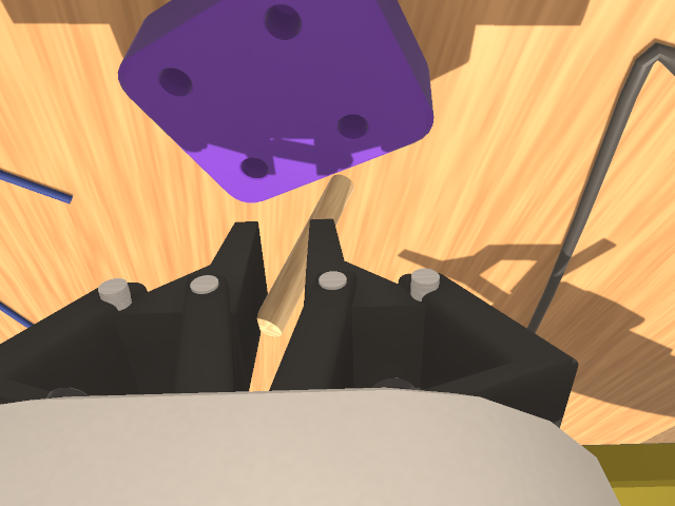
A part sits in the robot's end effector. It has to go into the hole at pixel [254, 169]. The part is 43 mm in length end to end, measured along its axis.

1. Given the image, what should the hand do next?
Swing the part's back end 18° right and 3° to the near side, pivoting on its leading end. Shift the part 22.8 mm left and 7.3 mm to the far side. Then guide it straight in.
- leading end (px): (342, 184)
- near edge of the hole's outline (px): (255, 158)
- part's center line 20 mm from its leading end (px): (311, 243)
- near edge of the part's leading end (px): (344, 175)
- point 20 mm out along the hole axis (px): (242, 226)
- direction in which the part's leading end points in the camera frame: [0.35, -0.75, 0.56]
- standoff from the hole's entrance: 8.0 mm
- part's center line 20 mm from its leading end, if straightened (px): (338, 247)
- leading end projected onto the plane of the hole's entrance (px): (343, 162)
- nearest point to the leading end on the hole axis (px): (249, 190)
